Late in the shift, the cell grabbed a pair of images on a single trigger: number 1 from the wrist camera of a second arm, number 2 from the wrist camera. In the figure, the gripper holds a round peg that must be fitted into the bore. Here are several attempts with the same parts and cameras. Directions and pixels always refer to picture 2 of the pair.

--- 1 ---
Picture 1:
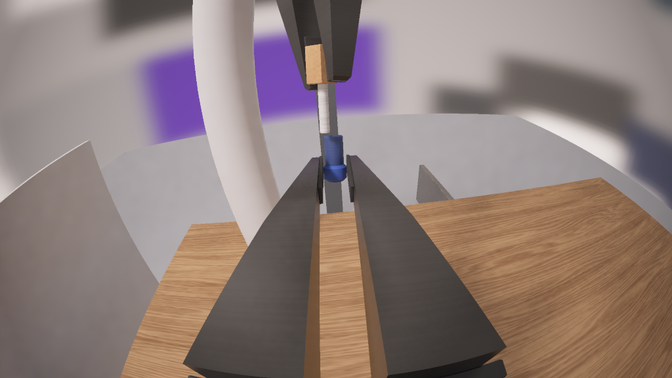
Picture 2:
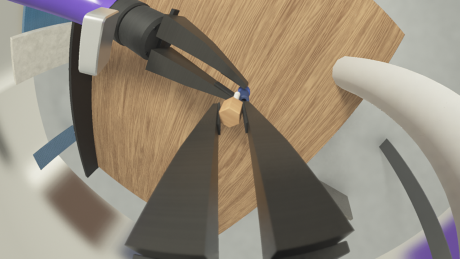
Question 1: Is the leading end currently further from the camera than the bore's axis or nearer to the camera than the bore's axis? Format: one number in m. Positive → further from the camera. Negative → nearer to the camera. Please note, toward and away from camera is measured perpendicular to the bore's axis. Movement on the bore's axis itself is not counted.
-0.0088

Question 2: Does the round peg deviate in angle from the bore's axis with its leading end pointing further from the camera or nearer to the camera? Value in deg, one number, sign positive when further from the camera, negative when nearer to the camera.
2.5
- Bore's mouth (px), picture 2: [243, 100]
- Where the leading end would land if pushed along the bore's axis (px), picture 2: [237, 92]

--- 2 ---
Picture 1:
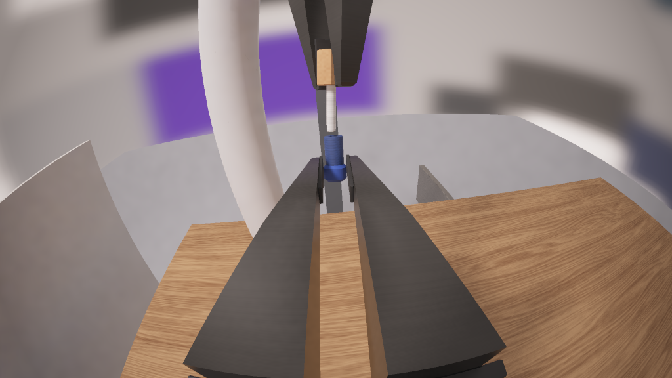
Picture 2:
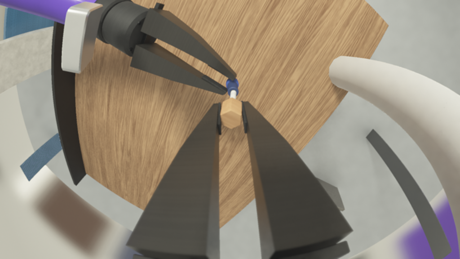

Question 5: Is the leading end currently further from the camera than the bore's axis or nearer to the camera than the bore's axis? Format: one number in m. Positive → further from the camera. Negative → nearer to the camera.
-0.0011

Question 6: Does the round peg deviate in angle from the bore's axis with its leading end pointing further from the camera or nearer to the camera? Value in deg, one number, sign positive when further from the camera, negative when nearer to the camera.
-0.2
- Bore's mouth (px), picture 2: [233, 92]
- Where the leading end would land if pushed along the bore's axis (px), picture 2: [233, 91]

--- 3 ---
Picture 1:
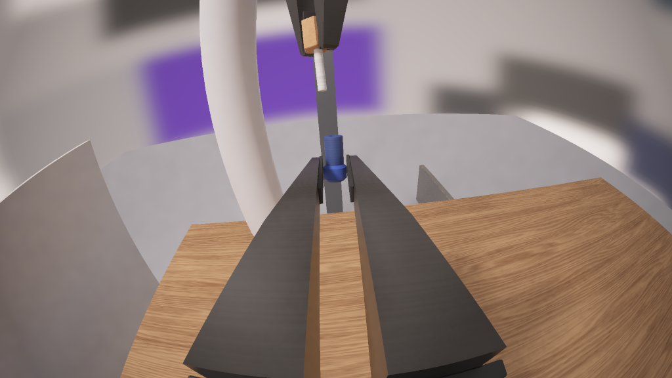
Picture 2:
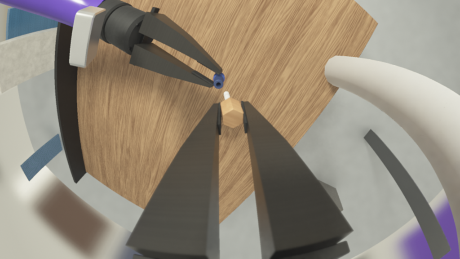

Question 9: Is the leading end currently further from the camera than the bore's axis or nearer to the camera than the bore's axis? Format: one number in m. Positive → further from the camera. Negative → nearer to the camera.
-0.0015

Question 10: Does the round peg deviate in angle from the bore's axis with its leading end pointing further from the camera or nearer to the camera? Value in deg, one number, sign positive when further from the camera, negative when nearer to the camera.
1.1
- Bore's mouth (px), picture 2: [218, 84]
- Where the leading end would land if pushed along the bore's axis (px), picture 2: [226, 83]

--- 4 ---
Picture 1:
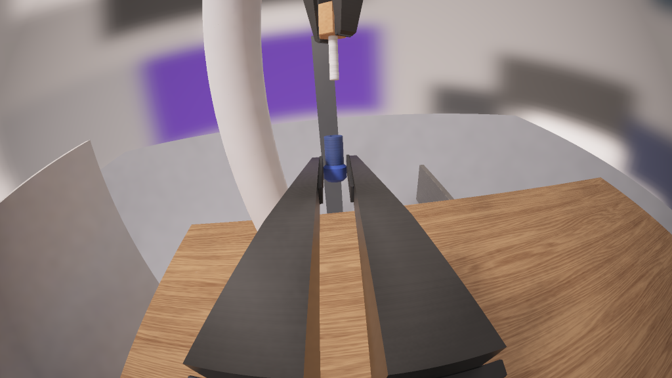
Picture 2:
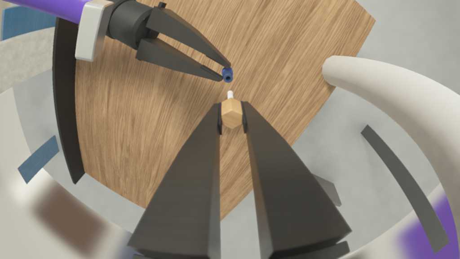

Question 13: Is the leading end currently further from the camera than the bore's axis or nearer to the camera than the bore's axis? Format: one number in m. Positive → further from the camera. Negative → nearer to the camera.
0.0029
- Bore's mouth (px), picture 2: [228, 78]
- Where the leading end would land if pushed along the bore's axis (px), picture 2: [228, 80]

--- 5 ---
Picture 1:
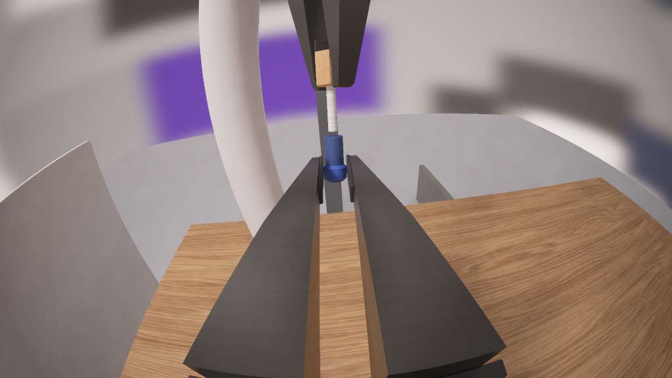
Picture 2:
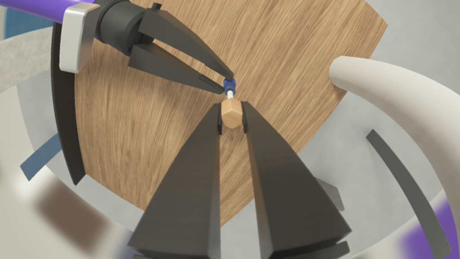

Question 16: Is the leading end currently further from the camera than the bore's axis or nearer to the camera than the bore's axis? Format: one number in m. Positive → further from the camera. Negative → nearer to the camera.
0.0000

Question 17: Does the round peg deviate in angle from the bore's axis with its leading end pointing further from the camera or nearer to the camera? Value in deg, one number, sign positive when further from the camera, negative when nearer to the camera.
0.0
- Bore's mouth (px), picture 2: [230, 91]
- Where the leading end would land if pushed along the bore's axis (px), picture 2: [230, 91]

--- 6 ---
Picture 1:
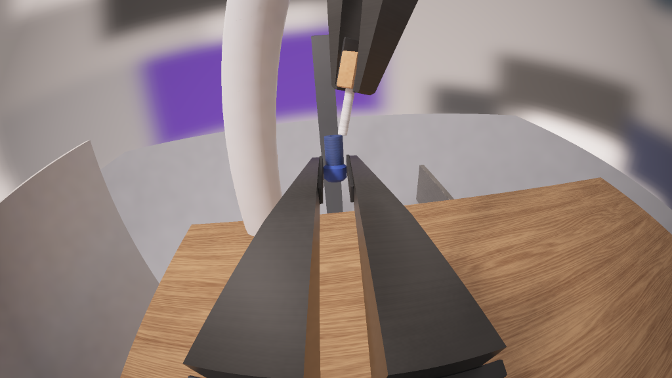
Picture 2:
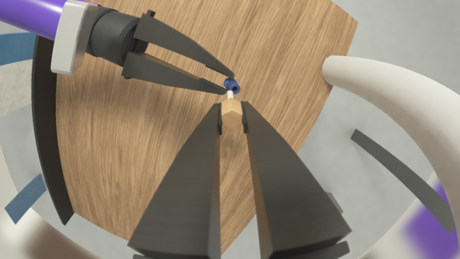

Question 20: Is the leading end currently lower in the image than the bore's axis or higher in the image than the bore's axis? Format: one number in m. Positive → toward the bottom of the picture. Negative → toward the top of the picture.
0.0034

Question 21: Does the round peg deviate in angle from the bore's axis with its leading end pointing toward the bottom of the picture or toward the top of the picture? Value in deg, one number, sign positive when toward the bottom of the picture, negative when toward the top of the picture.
-9.0
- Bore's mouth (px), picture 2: [235, 89]
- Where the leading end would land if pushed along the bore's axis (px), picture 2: [230, 92]
